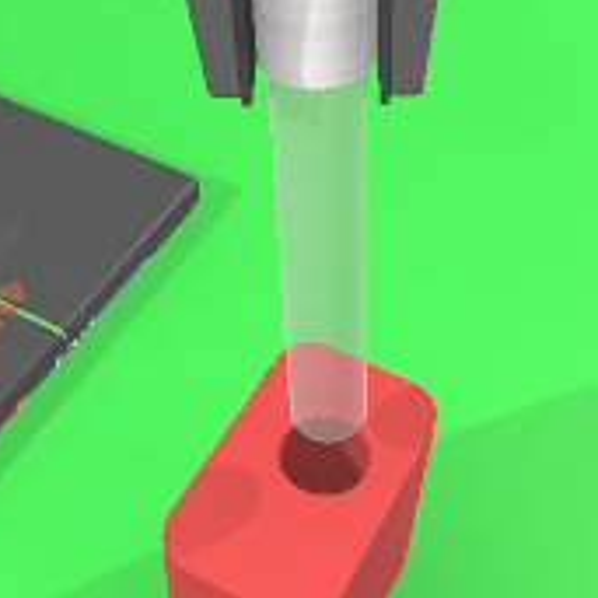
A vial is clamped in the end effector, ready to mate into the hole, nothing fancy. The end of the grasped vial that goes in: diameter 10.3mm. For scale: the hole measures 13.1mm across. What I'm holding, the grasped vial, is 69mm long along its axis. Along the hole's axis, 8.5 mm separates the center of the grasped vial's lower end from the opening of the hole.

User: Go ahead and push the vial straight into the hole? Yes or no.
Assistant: No. Swing the vial's top 4.9° right and 5.1° to the near side, pivoting on its tip. Then guide it straight in.
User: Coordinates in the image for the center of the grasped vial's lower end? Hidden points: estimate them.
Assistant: (328, 415)
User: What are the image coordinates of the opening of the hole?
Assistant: (324, 455)
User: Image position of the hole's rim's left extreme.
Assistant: (278, 450)
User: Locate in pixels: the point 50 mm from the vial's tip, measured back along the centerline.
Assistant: (319, 108)
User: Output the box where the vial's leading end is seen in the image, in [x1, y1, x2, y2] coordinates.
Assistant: [294, 389, 363, 441]
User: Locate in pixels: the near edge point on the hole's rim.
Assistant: (320, 495)
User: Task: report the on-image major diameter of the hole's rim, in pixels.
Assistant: 93 px
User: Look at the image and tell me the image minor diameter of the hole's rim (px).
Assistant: 78 px
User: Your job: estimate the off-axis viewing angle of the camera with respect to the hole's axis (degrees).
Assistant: 33.2°
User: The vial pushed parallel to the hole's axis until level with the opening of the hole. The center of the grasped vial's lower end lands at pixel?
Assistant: (325, 449)
